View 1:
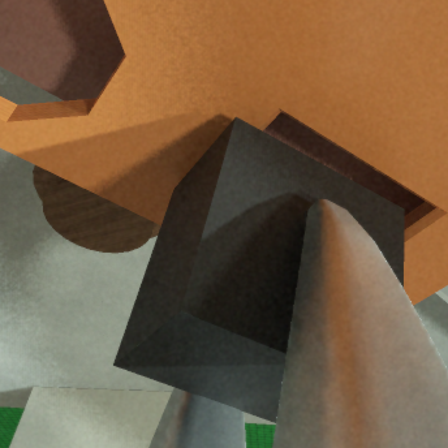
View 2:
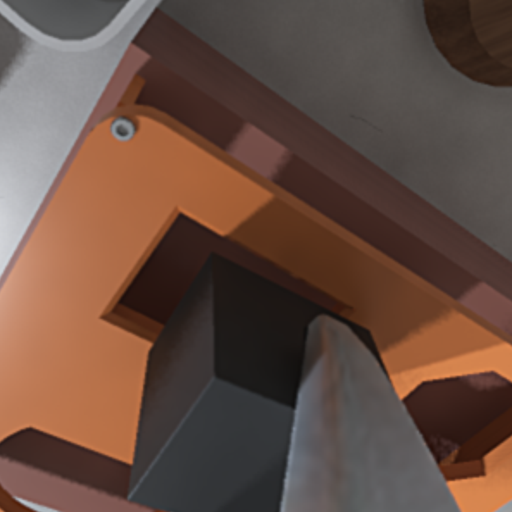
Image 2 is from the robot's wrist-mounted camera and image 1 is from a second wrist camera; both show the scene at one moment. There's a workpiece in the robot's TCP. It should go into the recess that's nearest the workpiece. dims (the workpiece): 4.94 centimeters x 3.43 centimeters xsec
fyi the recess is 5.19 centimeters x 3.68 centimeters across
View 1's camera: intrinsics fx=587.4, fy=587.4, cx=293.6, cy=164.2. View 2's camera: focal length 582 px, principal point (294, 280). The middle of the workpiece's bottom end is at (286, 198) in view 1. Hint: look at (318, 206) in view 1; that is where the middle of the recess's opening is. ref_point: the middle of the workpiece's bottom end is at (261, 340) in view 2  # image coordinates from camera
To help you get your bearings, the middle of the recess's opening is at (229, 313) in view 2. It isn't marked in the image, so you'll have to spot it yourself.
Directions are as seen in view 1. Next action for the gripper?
Tilt the workpiece's rear end 4 deg right and 5 deg toward the camera, pivoting on its leading end. Twist it 3 deg clockwise, as seen from its rear end. Move the workpiece 9 mm right and 6 mm away from the camera. Then guide it straight in.
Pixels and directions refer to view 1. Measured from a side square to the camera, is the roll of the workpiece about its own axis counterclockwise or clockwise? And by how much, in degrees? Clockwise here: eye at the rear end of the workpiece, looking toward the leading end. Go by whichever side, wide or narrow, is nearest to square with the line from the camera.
27 deg clockwise
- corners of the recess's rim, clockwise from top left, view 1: (280, 117), (437, 213), (348, 275), (201, 199)
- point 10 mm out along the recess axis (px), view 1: (317, 234)
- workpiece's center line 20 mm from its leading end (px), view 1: (275, 264)
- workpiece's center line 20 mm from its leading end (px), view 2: (267, 388)
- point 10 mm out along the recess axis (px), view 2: (227, 338)
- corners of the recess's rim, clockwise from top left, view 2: (179, 215), (346, 311), (268, 392), (108, 316)
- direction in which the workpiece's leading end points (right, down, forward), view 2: [-0.13, -0.50, 0.86]
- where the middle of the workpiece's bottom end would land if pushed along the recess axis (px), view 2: (260, 331)
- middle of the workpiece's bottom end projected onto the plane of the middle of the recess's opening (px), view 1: (287, 188)
